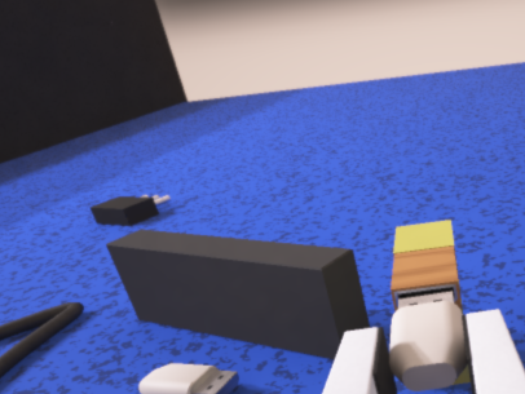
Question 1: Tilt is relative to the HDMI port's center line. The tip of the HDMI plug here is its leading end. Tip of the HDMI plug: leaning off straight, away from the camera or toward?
Toward
